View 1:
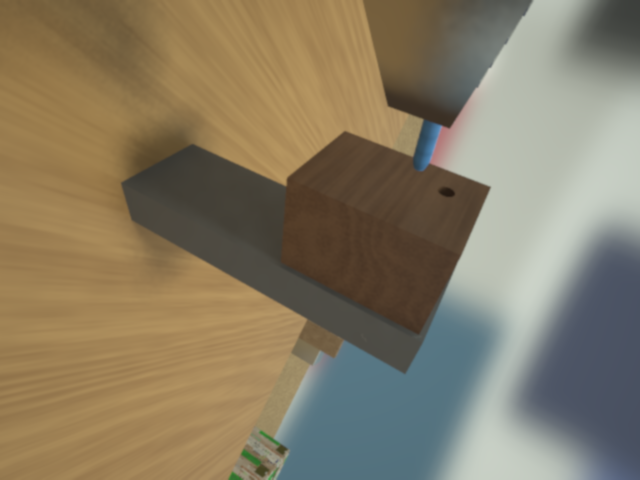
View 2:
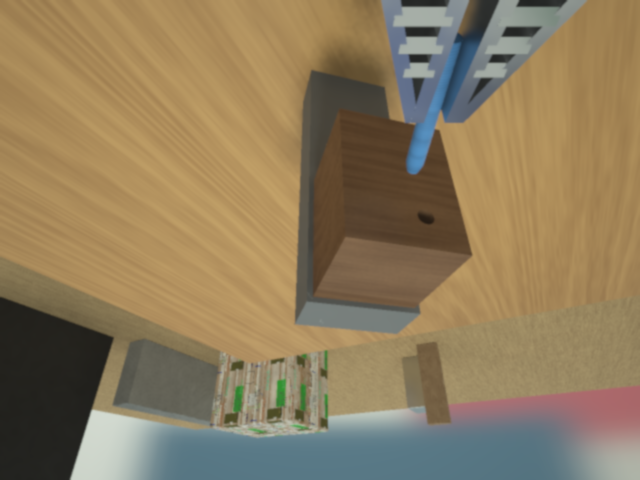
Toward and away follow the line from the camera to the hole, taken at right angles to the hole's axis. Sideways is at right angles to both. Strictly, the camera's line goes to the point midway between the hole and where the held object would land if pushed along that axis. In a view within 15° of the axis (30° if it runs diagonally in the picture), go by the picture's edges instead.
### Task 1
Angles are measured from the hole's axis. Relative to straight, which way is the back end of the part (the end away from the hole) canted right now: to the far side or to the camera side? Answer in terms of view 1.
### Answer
Camera side
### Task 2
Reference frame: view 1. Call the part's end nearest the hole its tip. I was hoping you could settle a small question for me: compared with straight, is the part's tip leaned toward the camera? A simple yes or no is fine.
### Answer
No
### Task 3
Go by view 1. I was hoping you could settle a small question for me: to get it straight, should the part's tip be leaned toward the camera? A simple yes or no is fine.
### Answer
Yes
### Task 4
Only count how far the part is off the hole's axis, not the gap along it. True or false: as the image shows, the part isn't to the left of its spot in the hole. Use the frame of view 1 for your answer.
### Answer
False
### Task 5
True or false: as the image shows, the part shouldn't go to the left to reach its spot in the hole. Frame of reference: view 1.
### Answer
True
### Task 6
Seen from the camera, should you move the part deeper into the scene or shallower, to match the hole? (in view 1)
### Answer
Deeper
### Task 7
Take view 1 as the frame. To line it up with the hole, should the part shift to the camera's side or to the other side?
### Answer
the other side
